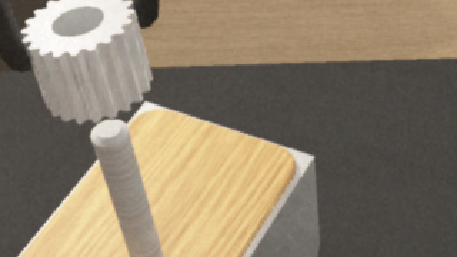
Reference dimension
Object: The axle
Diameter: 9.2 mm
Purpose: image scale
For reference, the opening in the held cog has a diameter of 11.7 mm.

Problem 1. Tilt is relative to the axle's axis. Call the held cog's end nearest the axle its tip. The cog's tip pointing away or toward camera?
toward

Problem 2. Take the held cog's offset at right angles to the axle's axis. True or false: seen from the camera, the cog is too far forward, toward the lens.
True

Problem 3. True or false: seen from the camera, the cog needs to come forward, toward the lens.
False
